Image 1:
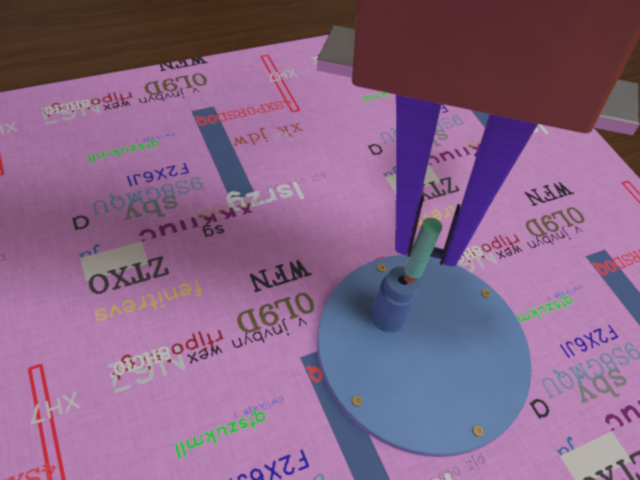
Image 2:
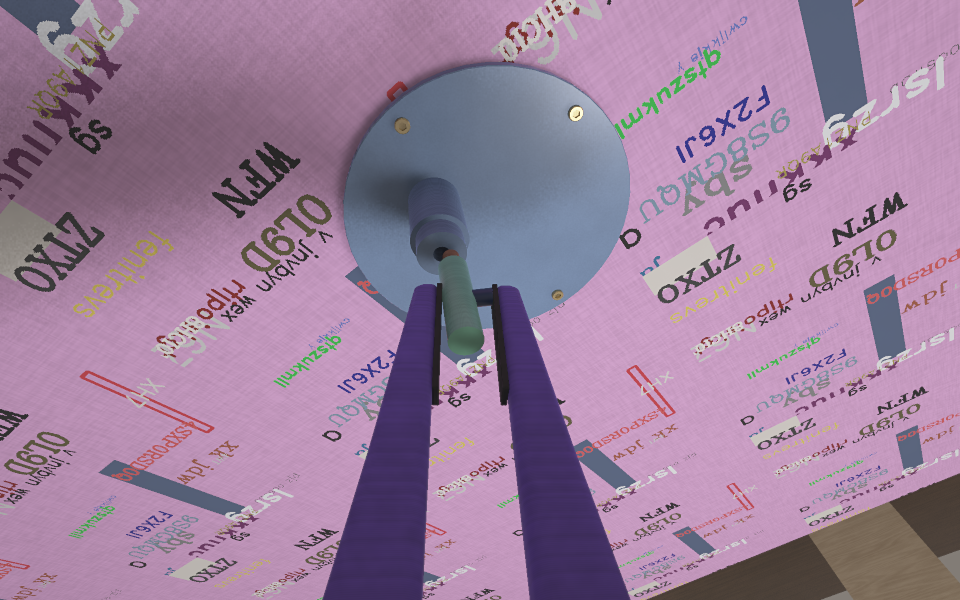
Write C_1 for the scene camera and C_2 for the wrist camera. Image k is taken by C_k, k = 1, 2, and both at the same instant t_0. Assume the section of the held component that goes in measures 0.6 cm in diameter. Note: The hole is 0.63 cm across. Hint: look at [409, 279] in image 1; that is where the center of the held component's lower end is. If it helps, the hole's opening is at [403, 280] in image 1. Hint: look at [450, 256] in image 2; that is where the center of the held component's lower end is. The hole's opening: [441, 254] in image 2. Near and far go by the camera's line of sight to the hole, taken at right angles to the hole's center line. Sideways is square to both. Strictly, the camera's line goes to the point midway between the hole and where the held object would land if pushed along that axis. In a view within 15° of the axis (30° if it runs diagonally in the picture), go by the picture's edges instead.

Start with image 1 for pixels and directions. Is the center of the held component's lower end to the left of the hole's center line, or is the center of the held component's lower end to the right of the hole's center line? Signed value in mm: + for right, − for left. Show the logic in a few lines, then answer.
Tip at [409, 279], hole at [403, 280]
Gap along the axis ≈ 2.3 mm
Pushed straight in, it lands at [408, 281]
Its miss has a component of 5.3 px right
Scale that way ≈ 1.82 px/mm
Offset = 5.3 / 1.82 = 2.9 mm
=> 2.9
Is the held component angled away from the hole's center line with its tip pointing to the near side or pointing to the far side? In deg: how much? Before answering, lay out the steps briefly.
Tip at [409, 279]
30 mm back along its center line: [423, 246]
If it were straight, that would be at [423, 248]
The difference has a component of 2.3 px to the far side
At about 1.52 px/mm, that's 2.3 / 1.52 = 1.5 mm
Its back end leans asin(1.5 / 30) = 3° that way, so its tip points to the near side
=> 3 degrees to the near side
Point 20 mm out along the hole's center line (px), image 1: [412, 260]
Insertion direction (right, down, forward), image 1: [-0.11, 0.58, 0.81]
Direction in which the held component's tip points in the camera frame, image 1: [-0.12, 0.62, 0.78]
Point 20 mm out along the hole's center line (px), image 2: [446, 287]
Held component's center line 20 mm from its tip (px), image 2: [456, 287]
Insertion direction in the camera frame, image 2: [-0.14, -0.61, 0.78]
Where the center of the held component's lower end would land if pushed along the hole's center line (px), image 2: [450, 253]
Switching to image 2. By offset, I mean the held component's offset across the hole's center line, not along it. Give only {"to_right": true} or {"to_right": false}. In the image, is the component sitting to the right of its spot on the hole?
{"to_right": true}
